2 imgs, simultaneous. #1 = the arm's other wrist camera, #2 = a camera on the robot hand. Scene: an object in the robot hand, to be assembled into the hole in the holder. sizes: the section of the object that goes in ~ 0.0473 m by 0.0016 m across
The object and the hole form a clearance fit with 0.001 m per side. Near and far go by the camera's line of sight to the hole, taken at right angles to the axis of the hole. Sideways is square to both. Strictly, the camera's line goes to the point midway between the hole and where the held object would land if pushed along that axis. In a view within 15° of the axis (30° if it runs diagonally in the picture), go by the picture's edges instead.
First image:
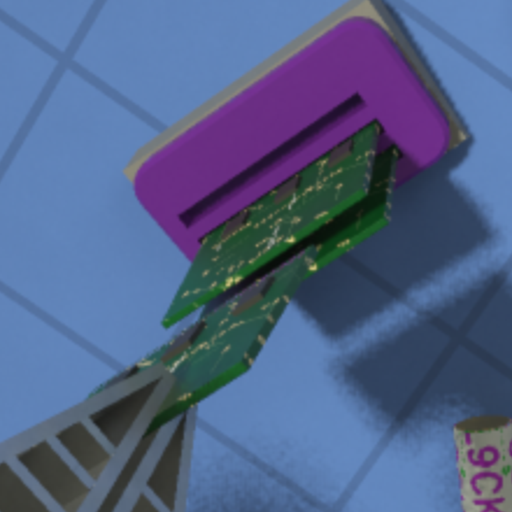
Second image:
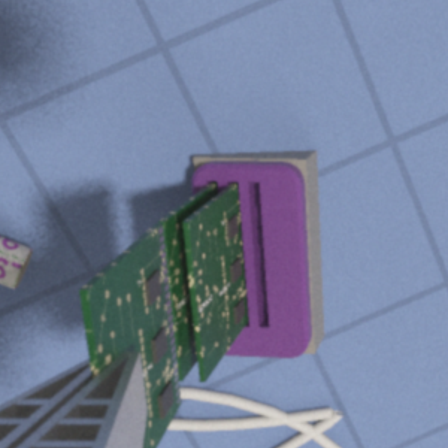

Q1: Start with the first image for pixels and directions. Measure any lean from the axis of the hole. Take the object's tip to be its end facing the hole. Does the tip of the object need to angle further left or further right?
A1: Further left
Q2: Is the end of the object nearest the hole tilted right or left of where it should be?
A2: right
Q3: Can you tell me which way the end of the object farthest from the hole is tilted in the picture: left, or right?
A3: Left
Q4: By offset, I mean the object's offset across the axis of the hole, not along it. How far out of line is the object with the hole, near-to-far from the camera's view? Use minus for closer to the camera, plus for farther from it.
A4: +7.6 mm
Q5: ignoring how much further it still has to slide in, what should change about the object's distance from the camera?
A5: make it closer
